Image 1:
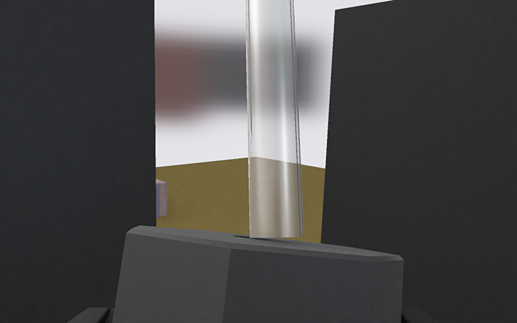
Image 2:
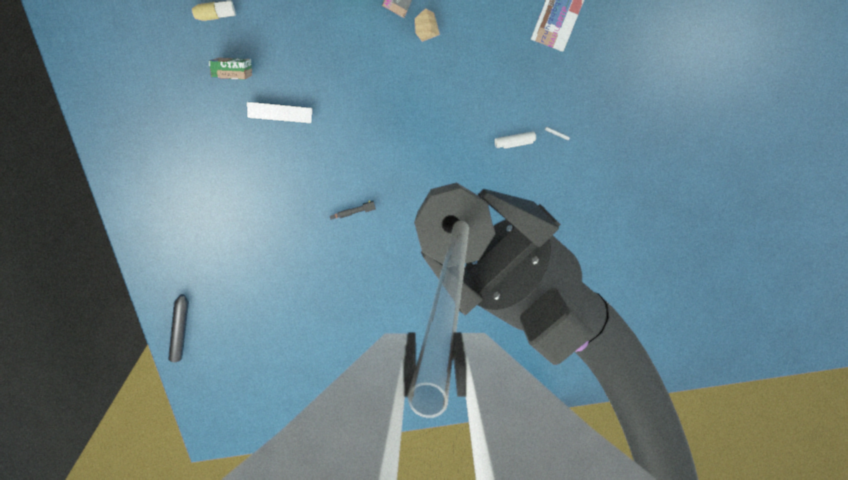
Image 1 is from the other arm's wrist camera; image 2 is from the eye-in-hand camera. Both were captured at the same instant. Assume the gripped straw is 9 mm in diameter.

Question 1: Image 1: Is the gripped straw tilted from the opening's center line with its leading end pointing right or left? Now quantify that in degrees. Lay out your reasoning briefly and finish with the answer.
Leading end at (276, 237)
30 mm back along its center line: (271, 67)
If it were straight, that would be at (293, 67)
The difference has a component of 22.0 px left
At about 5.58 px/mm, that's 22.0 / 5.58 = 3.9 mm
Its back end leans asin(3.9 / 30) = 7° that way, so its leading end points right
=> 7° right
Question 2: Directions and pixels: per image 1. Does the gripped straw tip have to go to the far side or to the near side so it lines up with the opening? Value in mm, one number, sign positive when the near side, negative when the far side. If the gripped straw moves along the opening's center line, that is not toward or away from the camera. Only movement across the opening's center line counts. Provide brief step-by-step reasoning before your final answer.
Leading end at (276, 237), opening at (262, 239)
Gap along the axis ≈ 0.7 mm
Pushed straight in, it lands at (276, 241)
Its miss has a component of 1.1 px to the near side
Scale that way ≈ 0.19 px/mm
Offset = 1.1 / 0.19 = 5.8 mm
=> -5.8
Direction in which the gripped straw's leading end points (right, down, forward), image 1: [0.02, 0.98, -0.17]
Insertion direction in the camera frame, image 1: [-0.11, 0.98, -0.15]
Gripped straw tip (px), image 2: (461, 228)
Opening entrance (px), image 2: (450, 224)
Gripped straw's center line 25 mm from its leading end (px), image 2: (458, 240)
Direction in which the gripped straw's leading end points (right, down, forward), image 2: [0.12, -0.26, 0.96]
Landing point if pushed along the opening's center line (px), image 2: (460, 228)
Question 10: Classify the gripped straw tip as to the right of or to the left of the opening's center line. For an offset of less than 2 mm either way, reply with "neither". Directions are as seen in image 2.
Right
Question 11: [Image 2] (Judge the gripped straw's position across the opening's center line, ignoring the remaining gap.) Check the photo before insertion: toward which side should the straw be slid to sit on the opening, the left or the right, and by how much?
The left, 5.7 mm
